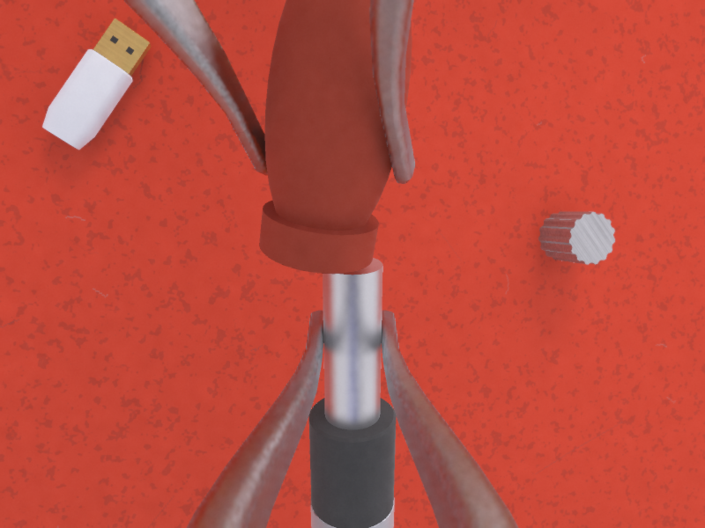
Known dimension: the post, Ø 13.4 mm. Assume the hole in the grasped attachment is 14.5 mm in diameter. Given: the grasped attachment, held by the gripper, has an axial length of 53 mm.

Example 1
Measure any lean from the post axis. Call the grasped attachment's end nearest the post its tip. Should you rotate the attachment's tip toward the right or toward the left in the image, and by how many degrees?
Toward the right, 8.5°
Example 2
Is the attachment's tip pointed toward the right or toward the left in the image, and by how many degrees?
Toward the left, 8.5°
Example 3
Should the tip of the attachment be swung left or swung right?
It should be swung right.
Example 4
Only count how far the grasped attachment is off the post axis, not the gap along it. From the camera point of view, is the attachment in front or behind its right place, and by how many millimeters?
In front, 4 mm
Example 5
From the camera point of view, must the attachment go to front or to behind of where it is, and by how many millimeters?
To behind, 4 mm
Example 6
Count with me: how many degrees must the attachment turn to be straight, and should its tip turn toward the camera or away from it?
3.3 degrees, toward the camera.
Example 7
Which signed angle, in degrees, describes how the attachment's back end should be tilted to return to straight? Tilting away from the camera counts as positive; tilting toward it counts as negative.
+3.3°
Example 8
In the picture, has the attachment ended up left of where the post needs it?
Yes
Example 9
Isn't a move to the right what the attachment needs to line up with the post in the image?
Yes
